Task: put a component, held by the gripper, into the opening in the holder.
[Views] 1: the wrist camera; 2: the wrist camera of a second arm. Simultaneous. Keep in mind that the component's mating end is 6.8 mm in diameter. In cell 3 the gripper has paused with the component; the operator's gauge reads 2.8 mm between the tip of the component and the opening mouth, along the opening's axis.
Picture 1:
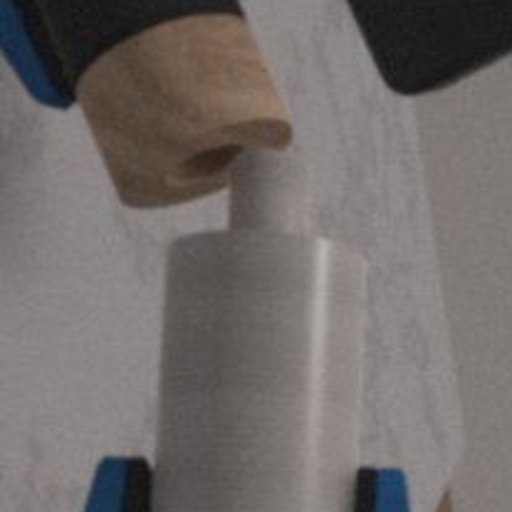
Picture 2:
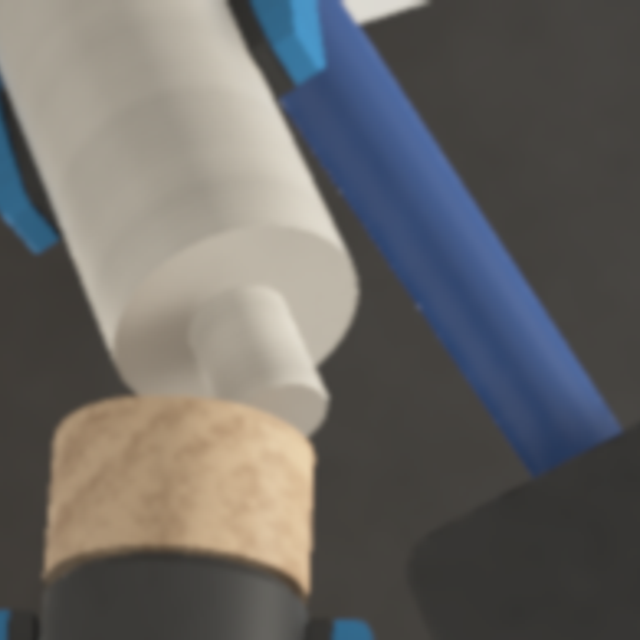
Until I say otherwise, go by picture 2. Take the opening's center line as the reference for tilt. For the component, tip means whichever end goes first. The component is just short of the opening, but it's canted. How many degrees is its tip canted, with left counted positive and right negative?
-21°
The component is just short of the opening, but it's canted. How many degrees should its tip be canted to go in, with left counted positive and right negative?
+21°
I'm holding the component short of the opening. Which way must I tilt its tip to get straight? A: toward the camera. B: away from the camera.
B
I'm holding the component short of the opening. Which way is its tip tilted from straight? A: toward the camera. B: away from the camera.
A
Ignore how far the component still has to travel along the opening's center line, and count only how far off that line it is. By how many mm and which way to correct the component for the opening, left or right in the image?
5.9 mm left
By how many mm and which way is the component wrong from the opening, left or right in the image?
5.9 mm right
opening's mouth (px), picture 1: (206, 165)
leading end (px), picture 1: (271, 162)
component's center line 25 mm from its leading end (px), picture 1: (256, 454)
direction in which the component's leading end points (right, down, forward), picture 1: [0.04, -1.00, 0.08]
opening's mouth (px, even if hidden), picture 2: (184, 452)
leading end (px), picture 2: (279, 419)
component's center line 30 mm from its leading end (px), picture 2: (140, 102)
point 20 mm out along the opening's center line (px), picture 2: (200, 172)
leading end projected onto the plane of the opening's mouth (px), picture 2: (277, 459)
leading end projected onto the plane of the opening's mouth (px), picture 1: (258, 132)
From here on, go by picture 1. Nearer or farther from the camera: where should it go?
farther
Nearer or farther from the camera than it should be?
nearer
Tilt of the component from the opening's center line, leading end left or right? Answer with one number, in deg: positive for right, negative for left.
25
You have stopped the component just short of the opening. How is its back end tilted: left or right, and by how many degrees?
Left, 25°
